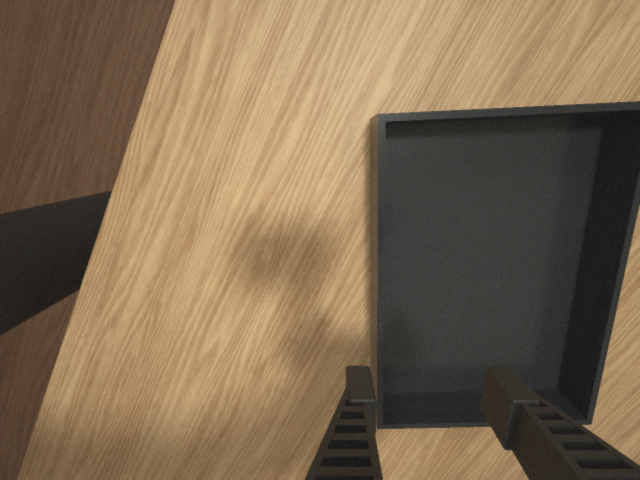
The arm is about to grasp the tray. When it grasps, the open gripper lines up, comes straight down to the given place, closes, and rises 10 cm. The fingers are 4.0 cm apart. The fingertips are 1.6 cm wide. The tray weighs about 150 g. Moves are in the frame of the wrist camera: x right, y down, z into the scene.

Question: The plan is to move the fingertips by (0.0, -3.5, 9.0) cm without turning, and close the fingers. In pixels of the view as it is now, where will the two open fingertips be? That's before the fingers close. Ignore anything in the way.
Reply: (347, 267) and (411, 267)

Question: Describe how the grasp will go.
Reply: It's held firmly, and lifts cleanly.
